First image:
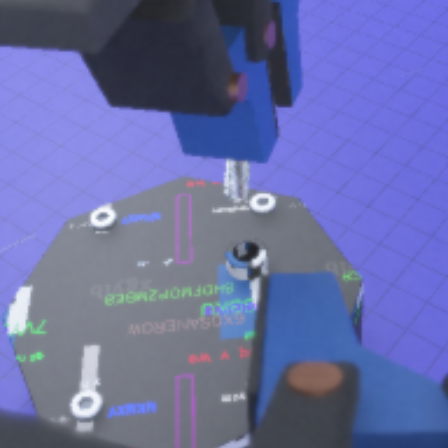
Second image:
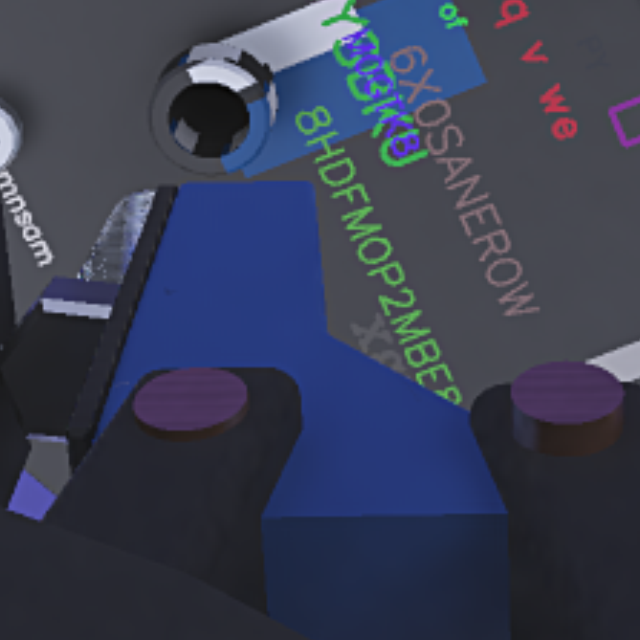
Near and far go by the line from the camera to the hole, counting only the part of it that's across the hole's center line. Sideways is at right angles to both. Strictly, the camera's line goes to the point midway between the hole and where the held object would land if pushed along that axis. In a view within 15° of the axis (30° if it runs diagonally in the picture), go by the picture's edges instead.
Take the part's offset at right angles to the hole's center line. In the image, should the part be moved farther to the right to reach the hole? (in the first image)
Yes
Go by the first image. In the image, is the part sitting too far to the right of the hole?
No
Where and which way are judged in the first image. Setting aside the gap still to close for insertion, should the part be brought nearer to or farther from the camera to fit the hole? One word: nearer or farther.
nearer
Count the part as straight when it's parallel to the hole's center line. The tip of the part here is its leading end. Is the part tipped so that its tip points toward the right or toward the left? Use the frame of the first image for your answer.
Its tip points toward the left.
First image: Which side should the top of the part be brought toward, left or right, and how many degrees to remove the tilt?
Left, 5.6°
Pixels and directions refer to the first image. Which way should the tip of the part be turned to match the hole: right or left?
Right
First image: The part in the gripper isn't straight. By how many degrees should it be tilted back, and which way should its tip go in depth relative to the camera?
4.3°, tip toward the camera
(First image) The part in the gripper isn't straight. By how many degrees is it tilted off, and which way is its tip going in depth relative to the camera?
4.3°, tip away from the camera
